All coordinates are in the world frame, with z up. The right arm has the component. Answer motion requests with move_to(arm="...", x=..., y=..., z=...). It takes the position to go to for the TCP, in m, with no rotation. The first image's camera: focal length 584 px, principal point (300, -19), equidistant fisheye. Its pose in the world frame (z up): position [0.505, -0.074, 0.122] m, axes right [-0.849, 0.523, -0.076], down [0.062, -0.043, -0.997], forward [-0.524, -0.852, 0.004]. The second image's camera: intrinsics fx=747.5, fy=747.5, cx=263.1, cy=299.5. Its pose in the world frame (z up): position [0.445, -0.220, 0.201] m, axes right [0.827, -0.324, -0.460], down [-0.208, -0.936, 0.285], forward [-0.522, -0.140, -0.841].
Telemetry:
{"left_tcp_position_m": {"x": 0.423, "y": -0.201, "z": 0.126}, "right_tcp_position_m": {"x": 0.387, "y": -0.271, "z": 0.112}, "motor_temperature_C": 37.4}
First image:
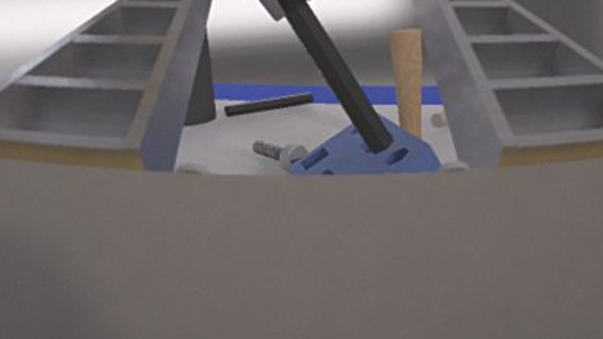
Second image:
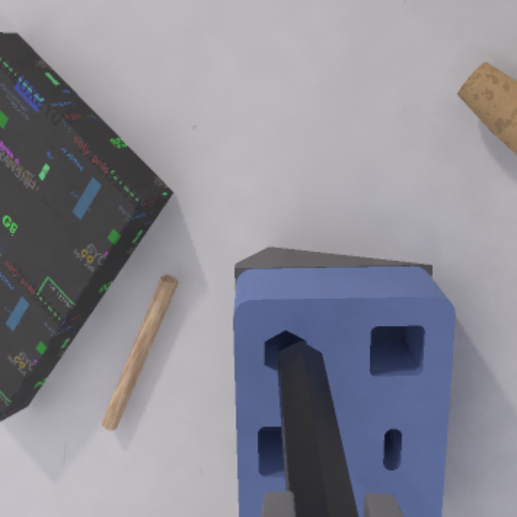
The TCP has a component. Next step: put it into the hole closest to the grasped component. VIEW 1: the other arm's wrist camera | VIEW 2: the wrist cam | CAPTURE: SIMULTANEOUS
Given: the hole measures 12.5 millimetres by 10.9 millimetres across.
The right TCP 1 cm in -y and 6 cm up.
move_to(arm="right", x=0.387, y=-0.281, z=0.172)
